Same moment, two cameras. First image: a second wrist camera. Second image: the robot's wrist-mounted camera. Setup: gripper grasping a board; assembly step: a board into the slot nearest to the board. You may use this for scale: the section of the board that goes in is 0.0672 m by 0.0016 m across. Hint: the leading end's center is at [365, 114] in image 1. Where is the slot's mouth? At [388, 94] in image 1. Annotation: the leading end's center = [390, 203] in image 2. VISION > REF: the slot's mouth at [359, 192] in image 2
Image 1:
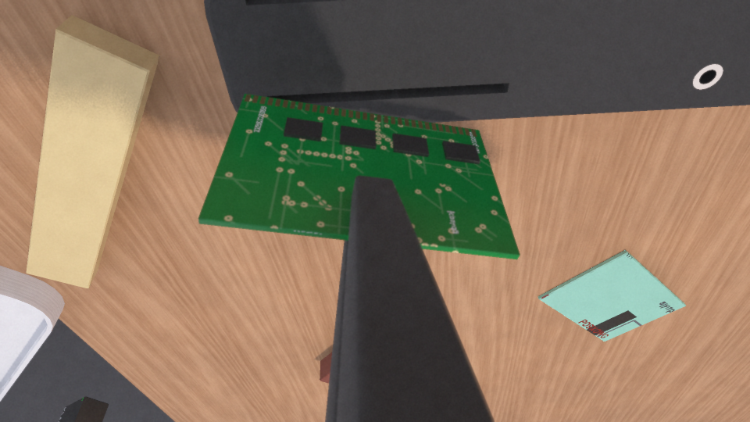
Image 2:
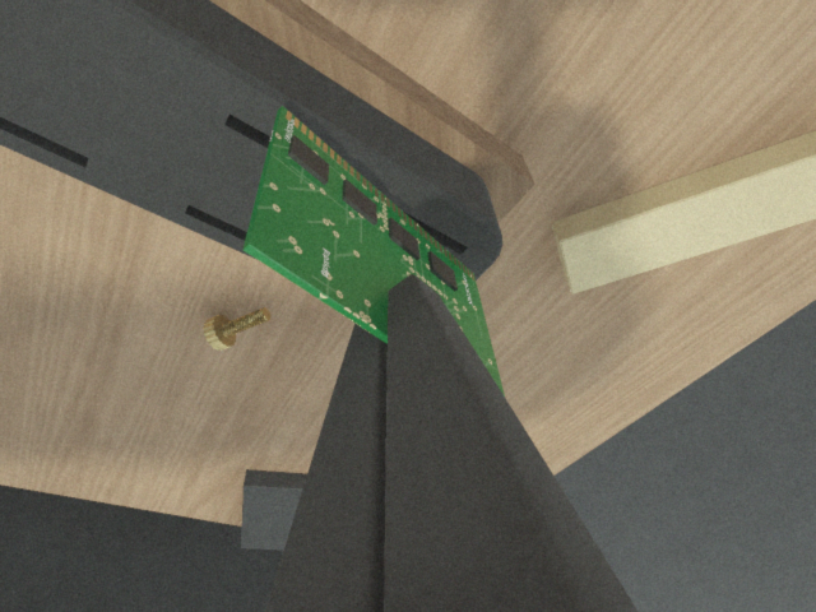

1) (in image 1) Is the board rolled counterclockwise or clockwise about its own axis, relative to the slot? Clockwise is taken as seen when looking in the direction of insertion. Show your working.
Across its leading end, its midline runs from [249, 96] to [473, 131]
Matched to the slot, that would run from [252, 119] to [479, 109]
So it's rolled about 13° clockwise
=> clockwise
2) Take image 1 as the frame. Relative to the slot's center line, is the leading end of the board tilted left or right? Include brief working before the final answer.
Leading end at [365, 114]
20 mm back along its center line: [366, 157]
If it were straight, that would be at [368, 157]
The difference has a component of 2.2 px left
At about 3.97 px/mm, that's 2.2 / 3.97 = 0.6 mm
Its back end leans asin(0.6 / 20) = 2° that way, so its leading end points right
=> right
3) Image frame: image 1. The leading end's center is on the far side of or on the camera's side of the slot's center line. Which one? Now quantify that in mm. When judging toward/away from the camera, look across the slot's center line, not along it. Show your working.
Image 1: leading end at [365, 114], slot at [388, 94]
Image 2: leading end at [390, 203], slot at [359, 192]
Let g be the gap along the axis, d the offset away from image 1's camera, and s the offset to the right in image 1
s ≈ -7.0 mm
In image 1 it looks 4.5 mm out along the axis: 0.5 g + 0.87 d + 0.05 s = 4.5
In image 2 it looks 2.2 mm out along the axis: 0.51 g - 0.77 d - 0.38 s = 2.2
Solving: g = 4.0 mm, d = 3.3 mm
=> far side, 3.3 mm
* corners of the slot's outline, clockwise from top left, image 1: [267, 96], [509, 82], [507, 92], [269, 105]
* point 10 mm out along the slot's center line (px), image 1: [391, 113]
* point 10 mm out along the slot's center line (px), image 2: [358, 214]
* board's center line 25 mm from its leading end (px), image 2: [395, 268]
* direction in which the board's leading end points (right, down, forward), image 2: [-0.07, -0.71, 0.70]
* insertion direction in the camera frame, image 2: [-0.05, -0.70, 0.71]
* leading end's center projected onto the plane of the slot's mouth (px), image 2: [389, 194]
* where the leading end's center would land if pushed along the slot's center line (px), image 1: [365, 106]
